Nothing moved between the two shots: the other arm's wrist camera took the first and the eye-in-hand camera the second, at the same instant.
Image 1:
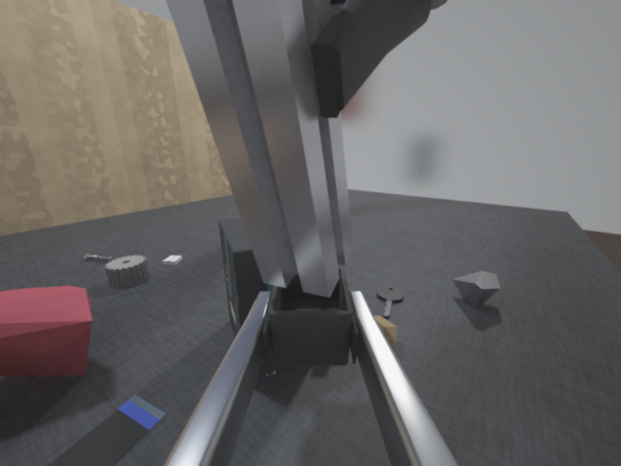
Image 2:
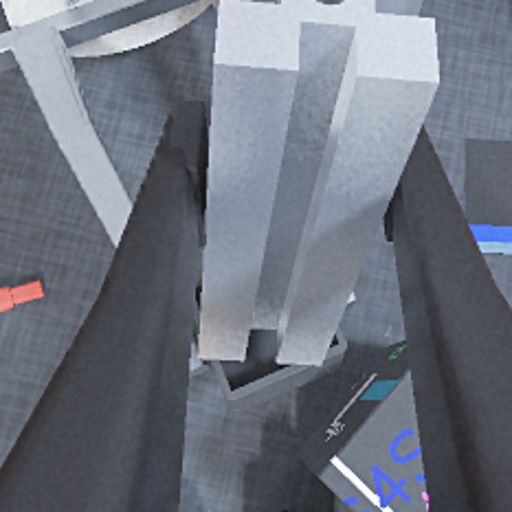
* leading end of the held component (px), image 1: (310, 265)
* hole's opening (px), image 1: (310, 287)
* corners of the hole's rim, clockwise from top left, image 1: (280, 268), (340, 268), (347, 310), (273, 310)
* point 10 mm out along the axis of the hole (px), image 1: (310, 268)
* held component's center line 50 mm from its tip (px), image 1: (286, 152)
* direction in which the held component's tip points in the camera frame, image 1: [0.16, 0.83, 0.53]
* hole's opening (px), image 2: (263, 313)
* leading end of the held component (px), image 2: (262, 303)
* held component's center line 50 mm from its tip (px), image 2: (281, 211)
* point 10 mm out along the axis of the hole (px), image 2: (262, 305)
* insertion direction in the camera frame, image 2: [-0.01, 0.40, 0.92]
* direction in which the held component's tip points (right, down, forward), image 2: [-0.11, 0.54, 0.84]
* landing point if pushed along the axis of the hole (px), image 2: (264, 313)
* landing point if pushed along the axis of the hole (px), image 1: (310, 287)

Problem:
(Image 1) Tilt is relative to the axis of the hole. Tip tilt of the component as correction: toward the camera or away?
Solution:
As correction, the tip should be tilted 6° toward the camera.

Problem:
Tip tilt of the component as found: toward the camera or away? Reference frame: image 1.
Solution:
As found, the tip is tilted 6° away from the camera.

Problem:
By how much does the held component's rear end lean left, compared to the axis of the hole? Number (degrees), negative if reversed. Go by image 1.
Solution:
9

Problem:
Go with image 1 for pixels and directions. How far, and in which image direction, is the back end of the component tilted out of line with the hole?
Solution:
9° to the left

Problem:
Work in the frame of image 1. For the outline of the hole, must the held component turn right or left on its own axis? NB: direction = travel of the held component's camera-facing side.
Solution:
right

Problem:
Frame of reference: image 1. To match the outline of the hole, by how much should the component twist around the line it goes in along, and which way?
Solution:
Anticlockwise, 25°.

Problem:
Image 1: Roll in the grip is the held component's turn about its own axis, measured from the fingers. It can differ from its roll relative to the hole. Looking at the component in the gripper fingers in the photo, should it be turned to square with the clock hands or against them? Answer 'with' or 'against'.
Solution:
against

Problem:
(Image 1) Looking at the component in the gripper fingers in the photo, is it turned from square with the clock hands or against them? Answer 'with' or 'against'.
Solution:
with

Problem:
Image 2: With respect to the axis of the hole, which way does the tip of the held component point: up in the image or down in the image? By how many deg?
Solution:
down, 9°

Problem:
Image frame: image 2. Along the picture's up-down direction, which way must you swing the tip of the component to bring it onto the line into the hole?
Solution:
Upward

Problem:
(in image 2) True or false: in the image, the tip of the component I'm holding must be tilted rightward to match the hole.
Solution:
True

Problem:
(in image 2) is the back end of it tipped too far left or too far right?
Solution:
right
